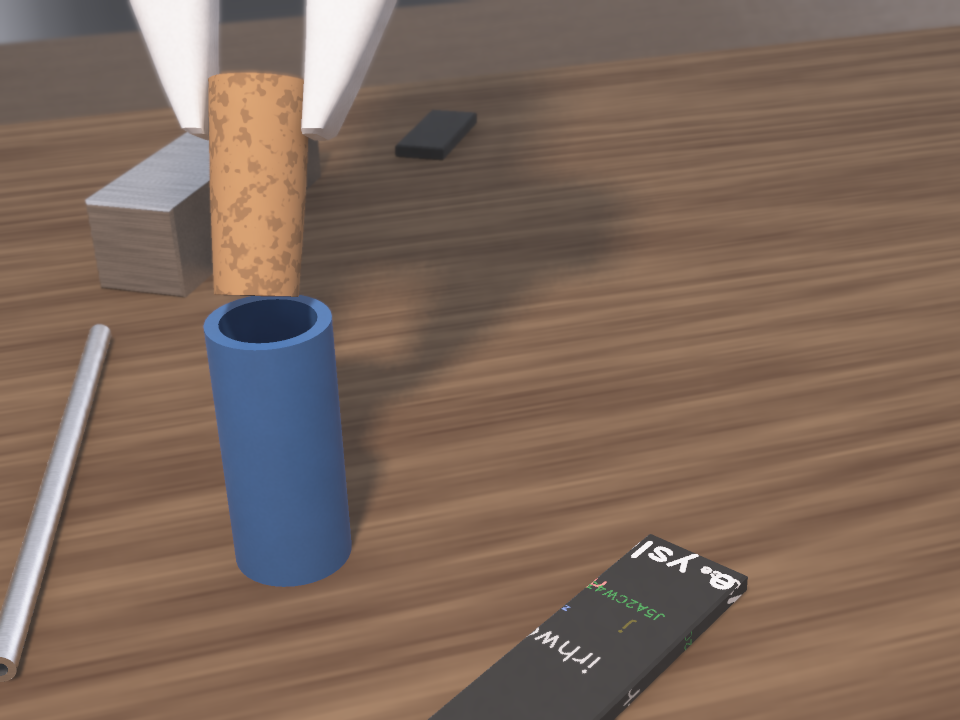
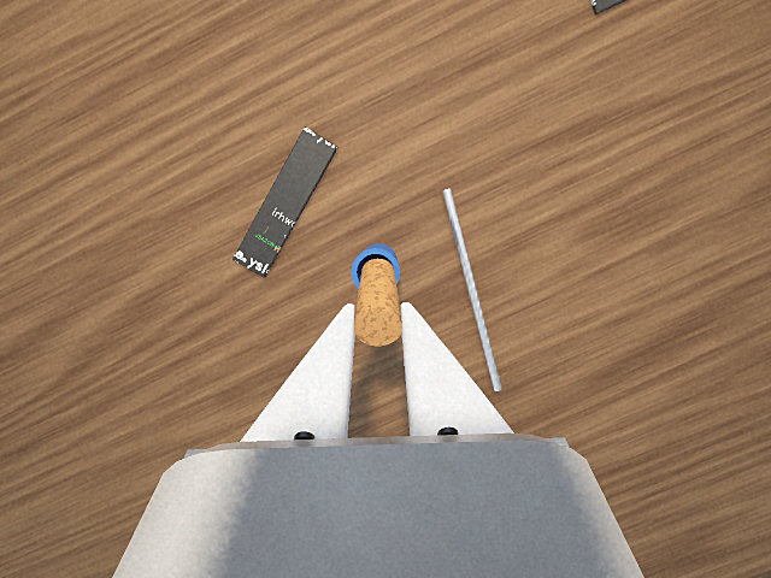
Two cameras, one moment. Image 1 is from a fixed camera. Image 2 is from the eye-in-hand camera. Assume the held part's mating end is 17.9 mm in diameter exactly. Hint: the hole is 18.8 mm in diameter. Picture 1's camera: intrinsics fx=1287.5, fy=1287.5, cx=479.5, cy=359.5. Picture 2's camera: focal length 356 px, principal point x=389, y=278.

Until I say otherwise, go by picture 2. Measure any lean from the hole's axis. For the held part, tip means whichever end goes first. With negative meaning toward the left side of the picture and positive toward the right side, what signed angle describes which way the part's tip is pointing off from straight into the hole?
-1.6°
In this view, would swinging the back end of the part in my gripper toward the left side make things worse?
No
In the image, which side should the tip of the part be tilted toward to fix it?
Right
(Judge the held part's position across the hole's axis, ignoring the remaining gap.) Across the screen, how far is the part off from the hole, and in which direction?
1 mm to the right
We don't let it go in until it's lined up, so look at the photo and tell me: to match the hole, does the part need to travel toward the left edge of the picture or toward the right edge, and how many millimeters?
Toward the left edge, 1 mm
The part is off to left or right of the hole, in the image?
Right
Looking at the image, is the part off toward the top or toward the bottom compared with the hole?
It's off toward the top of the image.
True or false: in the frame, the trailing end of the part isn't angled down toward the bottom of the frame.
False
